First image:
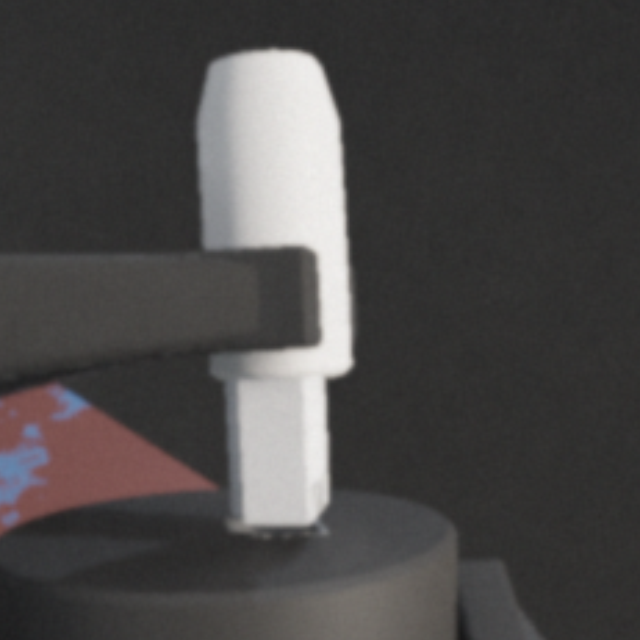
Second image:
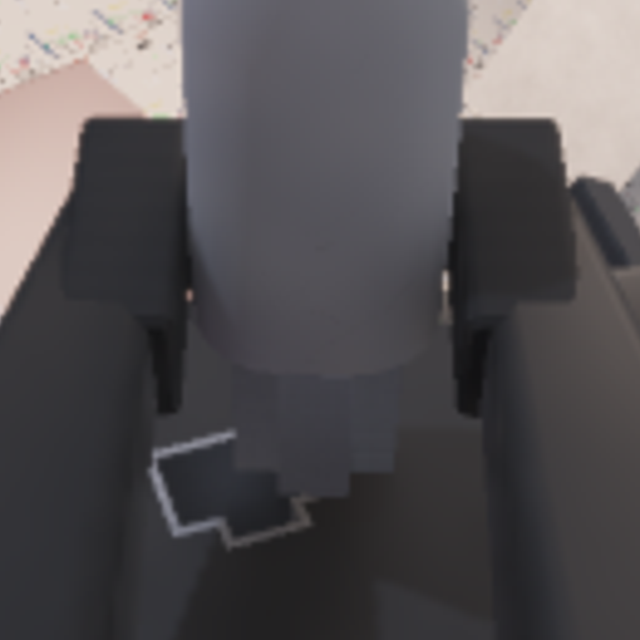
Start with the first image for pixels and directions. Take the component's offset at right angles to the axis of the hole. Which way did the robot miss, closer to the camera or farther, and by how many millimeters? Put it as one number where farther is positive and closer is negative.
-5.5 mm
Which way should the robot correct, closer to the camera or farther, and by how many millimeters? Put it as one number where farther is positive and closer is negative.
+5.5 mm
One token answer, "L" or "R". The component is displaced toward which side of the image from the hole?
R
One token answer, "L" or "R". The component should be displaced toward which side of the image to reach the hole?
L
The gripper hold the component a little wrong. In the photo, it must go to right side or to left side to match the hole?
Left side
